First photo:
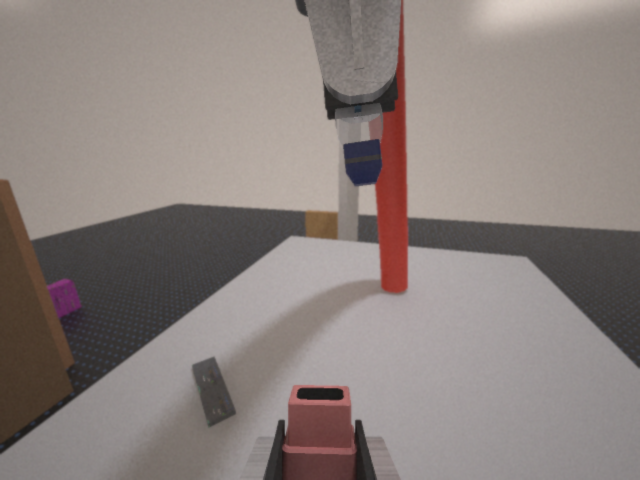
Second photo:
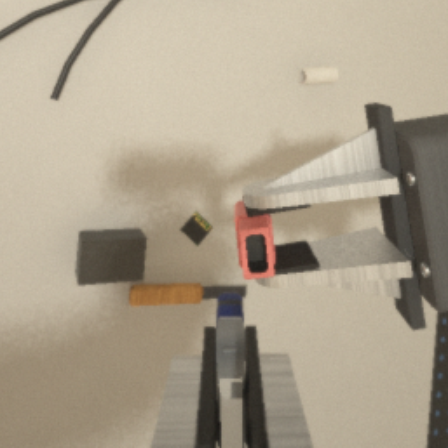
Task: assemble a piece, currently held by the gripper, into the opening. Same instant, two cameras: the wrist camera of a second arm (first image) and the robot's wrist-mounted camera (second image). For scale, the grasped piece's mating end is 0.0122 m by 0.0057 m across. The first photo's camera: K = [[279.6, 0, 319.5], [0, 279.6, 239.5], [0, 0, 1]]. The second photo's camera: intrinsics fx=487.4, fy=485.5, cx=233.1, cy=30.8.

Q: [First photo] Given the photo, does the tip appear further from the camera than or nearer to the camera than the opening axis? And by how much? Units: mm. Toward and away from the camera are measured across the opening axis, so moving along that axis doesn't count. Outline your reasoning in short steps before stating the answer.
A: The first photo: tip at (365, 184), opening at (320, 393)
The second photo: tip at (229, 307), opening at (256, 253)
Let g be the gap along the axis, d the offset away from the first photo's camera, and s the offset to the right in the first photo
s ≈ 14.4 mm
In the first photo it looks 61.7 mm out along the axis: 0.9 g + 0.43 d - 0.04 s = 61.7
In the second photo it looks -7.7 mm across the axis (right is positive): -1.0 d + 0.07 s = -7.7
Solving: g = 65.0 mm, d = 8.7 mm
=> further, 8.7 mm

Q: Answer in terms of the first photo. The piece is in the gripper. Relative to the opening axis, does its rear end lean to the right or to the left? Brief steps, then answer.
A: Tip at (365, 184)
20 mm back along its center line: (359, 126)
If it were straight, that would be at (364, 126)
The difference has a component of 5.9 px to the left
At about 2.97 px/mm, that's 5.9 / 2.97 = 2.0 mm
Its rear end leans asin(2.0 / 20) = 6° that way, so its tip points to the right
=> left
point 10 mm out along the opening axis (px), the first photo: (320, 359)
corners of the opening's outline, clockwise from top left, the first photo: (298, 387), (343, 388), (344, 400), (295, 399)
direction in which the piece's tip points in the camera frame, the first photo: [0.10, 0.99, -0.05]
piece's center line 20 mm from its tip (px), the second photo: (230, 372)
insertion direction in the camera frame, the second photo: [0.00, 0.05, 1.00]
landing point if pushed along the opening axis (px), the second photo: (230, 214)
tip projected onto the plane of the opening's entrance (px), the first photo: (366, 382)

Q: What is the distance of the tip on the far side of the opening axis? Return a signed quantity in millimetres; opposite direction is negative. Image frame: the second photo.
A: -14.4
